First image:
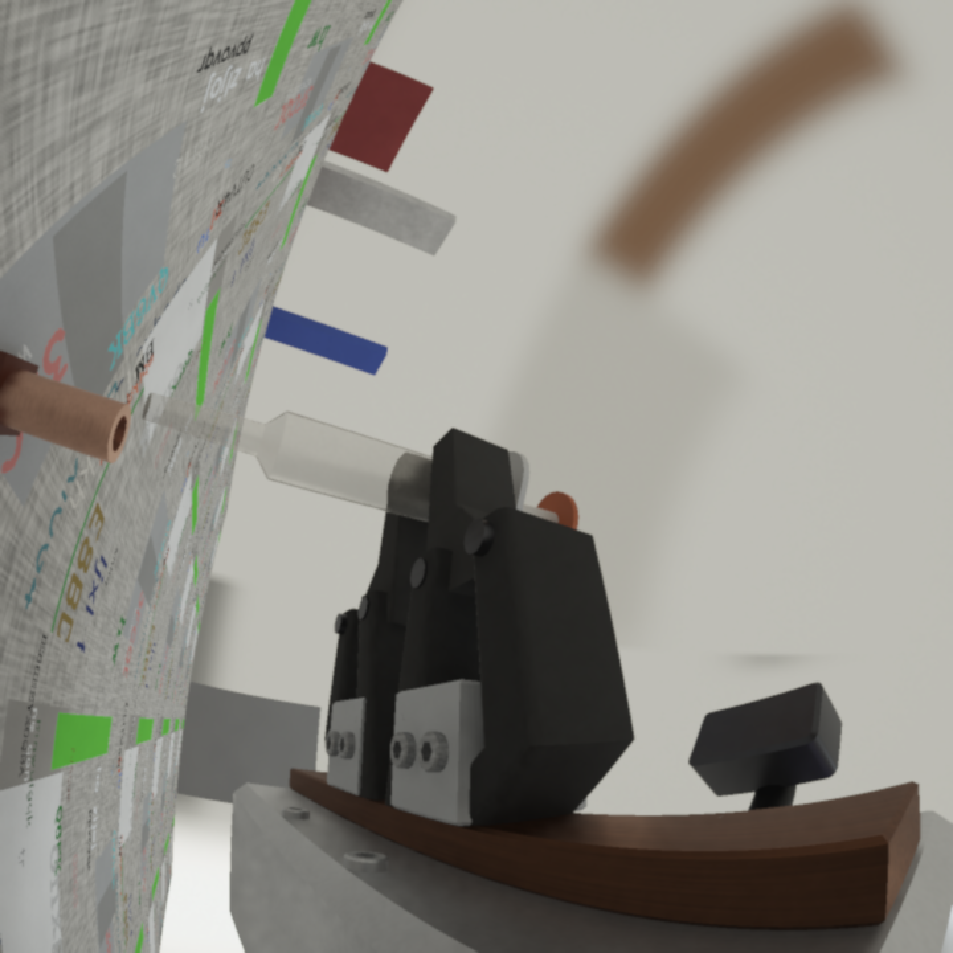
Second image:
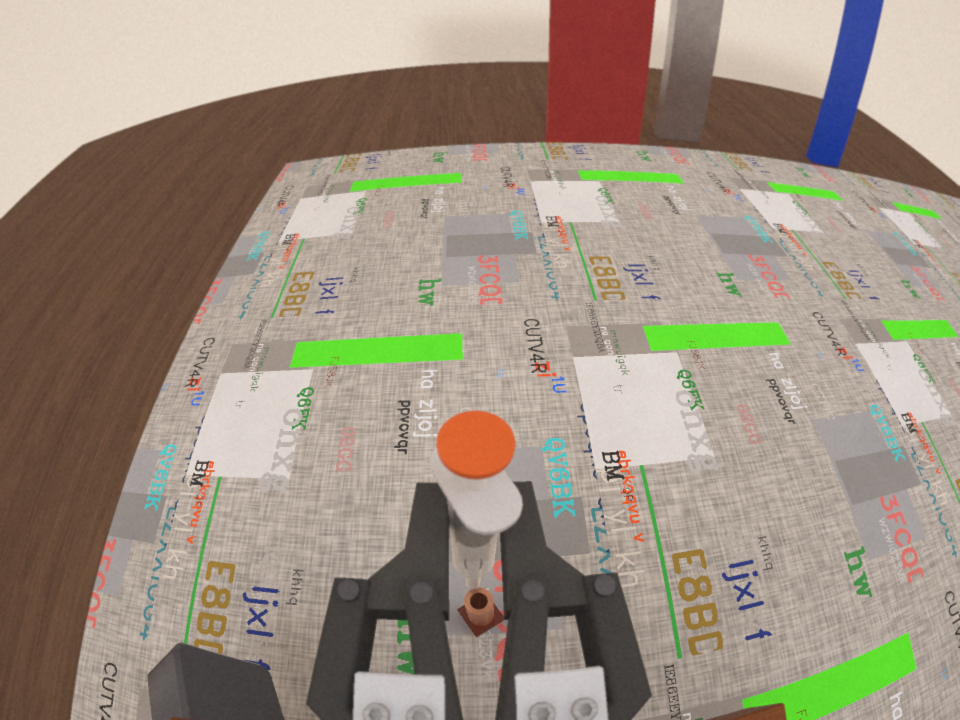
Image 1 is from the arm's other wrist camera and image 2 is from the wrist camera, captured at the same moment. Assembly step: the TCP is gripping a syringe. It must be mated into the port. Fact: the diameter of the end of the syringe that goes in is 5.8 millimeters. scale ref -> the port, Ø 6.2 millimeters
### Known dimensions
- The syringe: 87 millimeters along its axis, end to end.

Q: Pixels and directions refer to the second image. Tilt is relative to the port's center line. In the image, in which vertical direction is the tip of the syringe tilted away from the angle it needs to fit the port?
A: Down

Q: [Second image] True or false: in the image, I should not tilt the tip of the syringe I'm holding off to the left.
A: True

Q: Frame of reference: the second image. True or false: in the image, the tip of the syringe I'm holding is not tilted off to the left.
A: False

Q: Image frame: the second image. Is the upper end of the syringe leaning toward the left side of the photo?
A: No

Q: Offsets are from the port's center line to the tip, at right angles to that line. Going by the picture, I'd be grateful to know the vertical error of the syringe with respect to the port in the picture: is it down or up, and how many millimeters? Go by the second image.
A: Up, 5.6 mm

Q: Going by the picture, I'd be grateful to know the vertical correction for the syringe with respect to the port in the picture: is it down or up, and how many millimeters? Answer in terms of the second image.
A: Down, 5.6 mm

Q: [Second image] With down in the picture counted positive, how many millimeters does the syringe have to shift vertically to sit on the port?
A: 5.6 mm

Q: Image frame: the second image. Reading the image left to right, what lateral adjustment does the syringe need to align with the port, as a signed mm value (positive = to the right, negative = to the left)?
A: +1.9 mm

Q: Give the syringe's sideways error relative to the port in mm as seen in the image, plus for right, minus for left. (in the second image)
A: -1.9 mm

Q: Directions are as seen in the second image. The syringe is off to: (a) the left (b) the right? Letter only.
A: a
